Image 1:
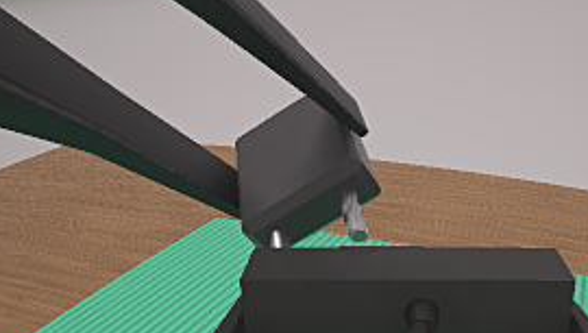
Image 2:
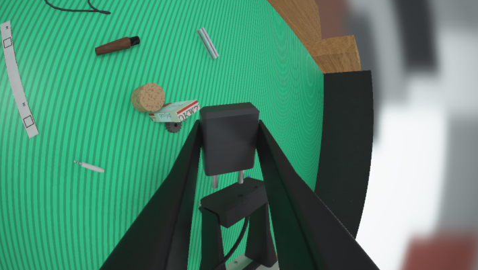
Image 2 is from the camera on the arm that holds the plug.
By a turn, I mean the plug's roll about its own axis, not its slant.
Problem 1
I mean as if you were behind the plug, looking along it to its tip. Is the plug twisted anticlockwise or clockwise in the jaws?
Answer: anticlockwise

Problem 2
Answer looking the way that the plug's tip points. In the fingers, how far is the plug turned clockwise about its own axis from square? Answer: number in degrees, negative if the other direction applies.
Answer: -15

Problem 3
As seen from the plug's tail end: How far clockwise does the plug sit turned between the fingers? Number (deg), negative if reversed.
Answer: -15
